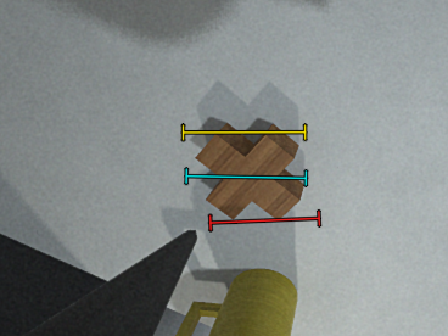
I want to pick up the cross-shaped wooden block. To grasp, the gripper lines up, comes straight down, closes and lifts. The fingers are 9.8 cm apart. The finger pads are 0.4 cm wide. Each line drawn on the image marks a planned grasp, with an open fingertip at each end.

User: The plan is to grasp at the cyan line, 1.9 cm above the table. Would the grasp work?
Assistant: Yes
